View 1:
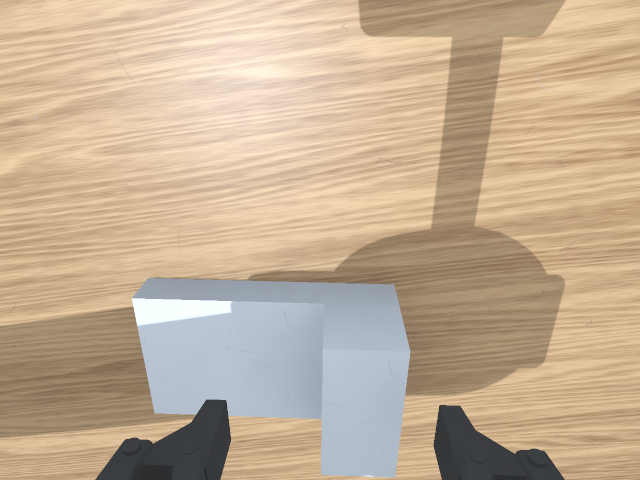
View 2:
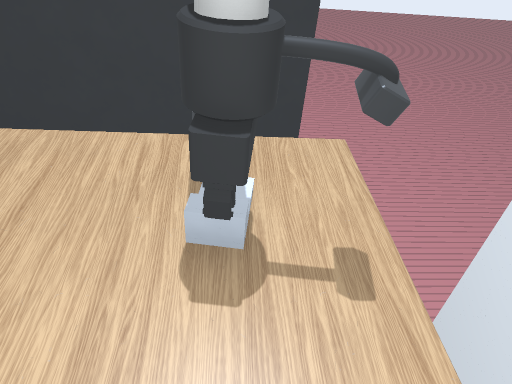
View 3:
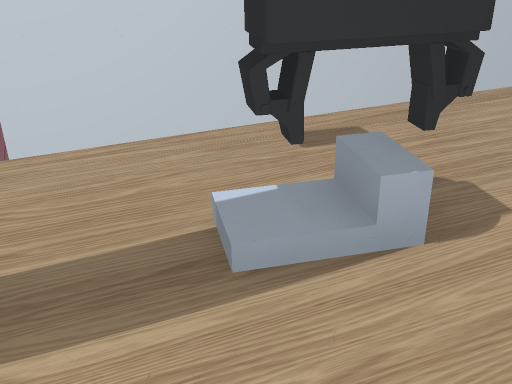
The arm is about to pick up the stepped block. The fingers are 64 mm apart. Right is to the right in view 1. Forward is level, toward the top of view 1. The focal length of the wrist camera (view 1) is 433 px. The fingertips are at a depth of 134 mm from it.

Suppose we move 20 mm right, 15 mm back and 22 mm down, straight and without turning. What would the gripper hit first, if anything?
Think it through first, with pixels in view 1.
Path of the gripper's tip: (331, 423) to (385, 407)
Height above the table: 50 mm to 28 mm
Nothing is in the way.
Answer: Nothing

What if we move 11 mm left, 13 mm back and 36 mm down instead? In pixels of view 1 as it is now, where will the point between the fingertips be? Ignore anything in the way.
(304, 373)

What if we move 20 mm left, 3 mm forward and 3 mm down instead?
(267, 406)

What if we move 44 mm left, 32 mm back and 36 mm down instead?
(227, 409)
